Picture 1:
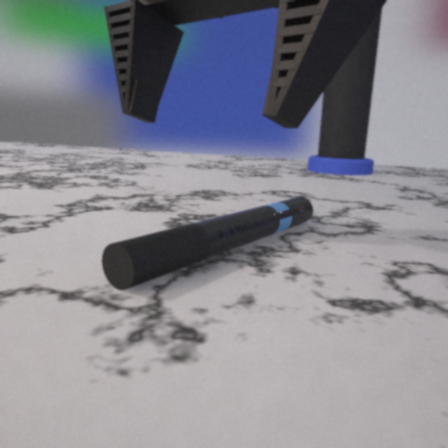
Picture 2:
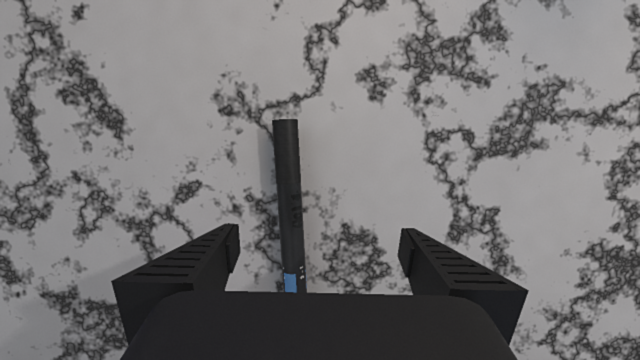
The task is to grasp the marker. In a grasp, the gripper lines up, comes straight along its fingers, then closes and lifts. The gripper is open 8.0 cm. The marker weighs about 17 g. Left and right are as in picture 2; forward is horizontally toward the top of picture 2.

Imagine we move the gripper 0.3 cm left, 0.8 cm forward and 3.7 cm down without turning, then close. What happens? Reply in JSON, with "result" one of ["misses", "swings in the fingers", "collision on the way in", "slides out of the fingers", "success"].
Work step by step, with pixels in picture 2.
Open fingertips: [248, 206] and [378, 209]
Their height above the table: 2.0 cm
Way in: clear.
Between the pads: nothing. They close 0.2 cm short of it.
Answer: {"result": "misses"}

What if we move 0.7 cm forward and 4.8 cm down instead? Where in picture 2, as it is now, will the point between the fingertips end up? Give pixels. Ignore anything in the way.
[318, 206]

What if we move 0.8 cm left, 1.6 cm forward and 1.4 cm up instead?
[302, 215]

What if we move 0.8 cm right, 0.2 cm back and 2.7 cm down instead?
[332, 228]
